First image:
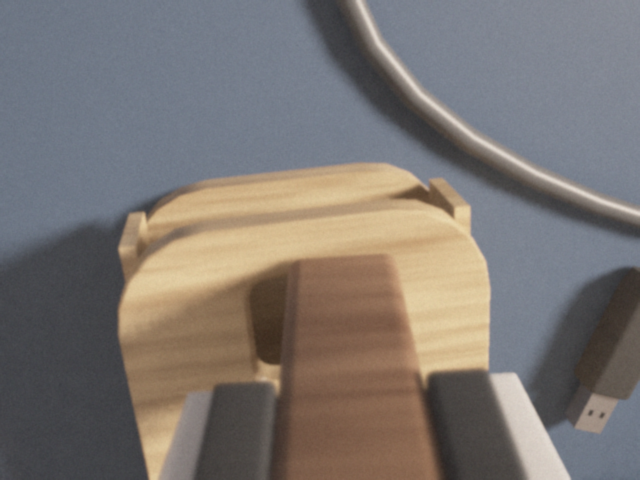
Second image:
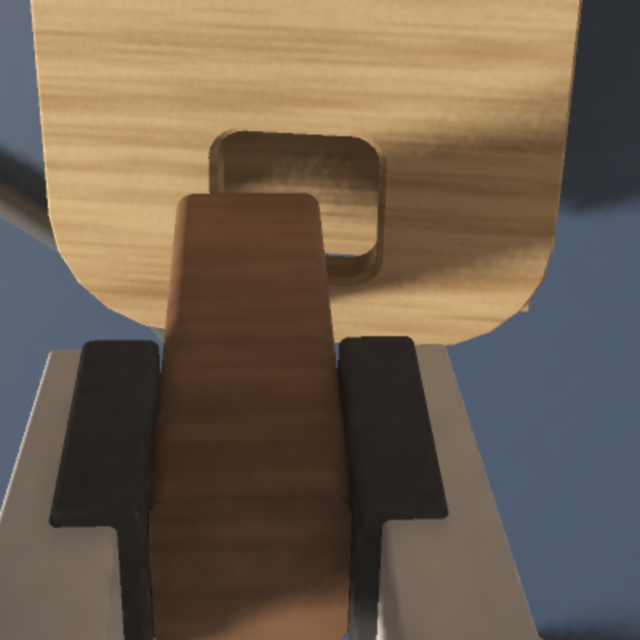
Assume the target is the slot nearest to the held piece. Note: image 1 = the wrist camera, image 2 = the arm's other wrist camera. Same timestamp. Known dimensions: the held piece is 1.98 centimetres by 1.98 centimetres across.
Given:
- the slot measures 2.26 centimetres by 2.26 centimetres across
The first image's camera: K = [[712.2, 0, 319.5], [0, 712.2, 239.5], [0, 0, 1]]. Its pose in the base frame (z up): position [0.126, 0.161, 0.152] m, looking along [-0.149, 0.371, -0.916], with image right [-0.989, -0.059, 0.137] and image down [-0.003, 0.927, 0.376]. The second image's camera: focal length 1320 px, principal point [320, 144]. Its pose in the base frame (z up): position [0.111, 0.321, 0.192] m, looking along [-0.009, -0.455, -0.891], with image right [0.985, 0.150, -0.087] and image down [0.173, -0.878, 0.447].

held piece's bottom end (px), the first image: [345, 303]
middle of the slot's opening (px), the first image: [311, 329]
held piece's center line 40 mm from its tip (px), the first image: [354, 446]
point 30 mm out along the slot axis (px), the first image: [336, 424]
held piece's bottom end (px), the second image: [248, 254]
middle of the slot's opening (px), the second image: [296, 209]
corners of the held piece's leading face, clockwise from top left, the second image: [175, 193], [320, 191], [317, 313], [179, 315]
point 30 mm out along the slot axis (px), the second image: [271, 332]
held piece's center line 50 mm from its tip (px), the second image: [250, 495]
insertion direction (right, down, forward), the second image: [0.09, -0.45, 0.89]
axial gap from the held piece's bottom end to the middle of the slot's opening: 2.9 mm
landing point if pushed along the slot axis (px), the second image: [251, 244]
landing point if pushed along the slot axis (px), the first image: [342, 296]
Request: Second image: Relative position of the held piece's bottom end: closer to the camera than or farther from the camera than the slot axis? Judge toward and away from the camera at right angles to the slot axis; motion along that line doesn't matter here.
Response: farther
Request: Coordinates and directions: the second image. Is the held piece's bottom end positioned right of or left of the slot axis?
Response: left
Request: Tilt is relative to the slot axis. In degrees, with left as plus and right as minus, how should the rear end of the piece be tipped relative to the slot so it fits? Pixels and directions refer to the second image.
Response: +8°
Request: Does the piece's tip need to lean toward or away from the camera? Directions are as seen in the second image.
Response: It needs to lean toward the camera.
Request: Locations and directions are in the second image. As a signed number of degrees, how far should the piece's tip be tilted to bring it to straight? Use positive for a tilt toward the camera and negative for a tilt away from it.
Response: +2°
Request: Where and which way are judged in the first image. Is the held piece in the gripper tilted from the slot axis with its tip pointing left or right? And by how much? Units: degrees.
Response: right, 8 degrees
